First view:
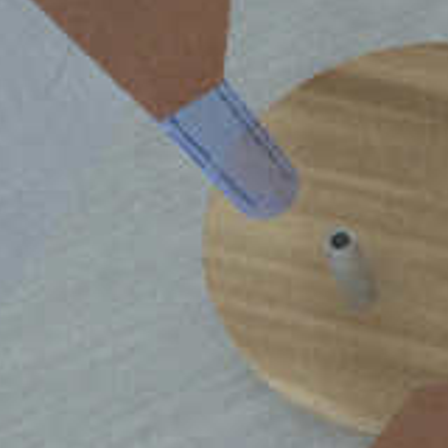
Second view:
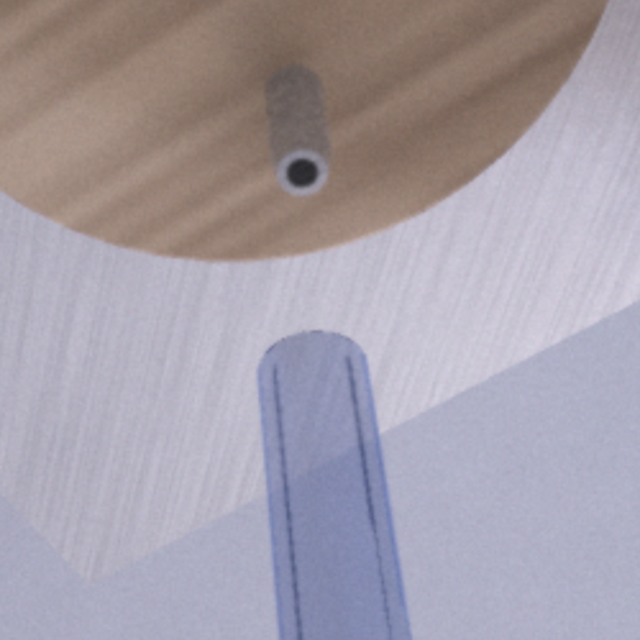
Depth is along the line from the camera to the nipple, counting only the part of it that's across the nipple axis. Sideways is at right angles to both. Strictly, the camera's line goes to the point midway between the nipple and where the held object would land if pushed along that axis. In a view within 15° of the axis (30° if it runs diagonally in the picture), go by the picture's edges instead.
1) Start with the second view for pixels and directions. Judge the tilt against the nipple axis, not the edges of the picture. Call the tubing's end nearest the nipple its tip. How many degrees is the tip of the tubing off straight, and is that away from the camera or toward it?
9.9°, toward the camera
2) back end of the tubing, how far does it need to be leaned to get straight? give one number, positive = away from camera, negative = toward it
-9.9°
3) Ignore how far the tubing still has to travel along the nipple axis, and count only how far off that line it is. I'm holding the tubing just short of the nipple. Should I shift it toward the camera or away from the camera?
I should shift it toward the camera.
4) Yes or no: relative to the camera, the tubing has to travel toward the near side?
Yes
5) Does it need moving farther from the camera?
No.
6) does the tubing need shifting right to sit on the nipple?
yes
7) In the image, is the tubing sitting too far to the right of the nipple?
No
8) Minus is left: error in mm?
-0.7 mm
